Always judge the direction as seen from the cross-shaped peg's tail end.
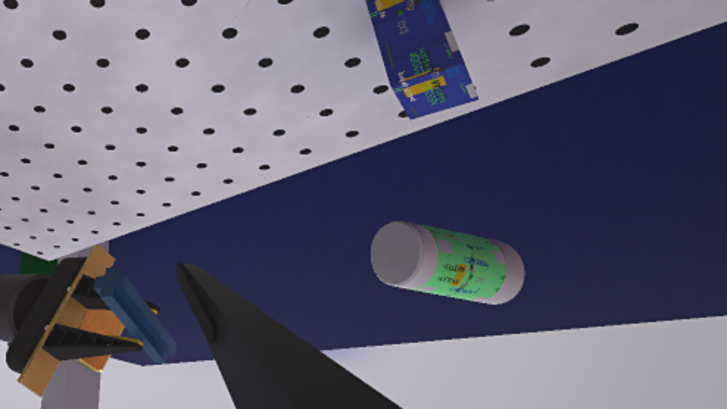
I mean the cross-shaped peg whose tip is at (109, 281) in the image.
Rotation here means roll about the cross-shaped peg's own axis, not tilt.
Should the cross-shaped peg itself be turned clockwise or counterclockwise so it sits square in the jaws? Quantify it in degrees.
18.4° counterclockwise

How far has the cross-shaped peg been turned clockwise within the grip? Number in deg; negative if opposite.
+18.4
